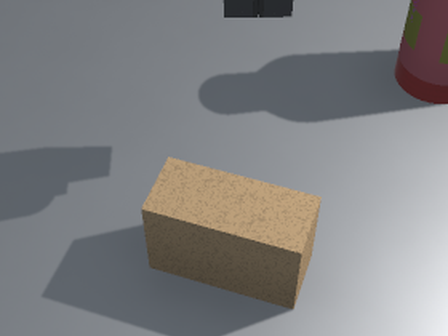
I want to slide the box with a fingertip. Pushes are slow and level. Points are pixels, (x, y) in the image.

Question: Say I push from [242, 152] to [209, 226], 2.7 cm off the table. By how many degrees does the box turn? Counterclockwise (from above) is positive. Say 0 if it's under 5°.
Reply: 20

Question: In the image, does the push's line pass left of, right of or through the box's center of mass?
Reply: Left of it

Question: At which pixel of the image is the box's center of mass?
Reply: [231, 233]

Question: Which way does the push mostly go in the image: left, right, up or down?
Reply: down
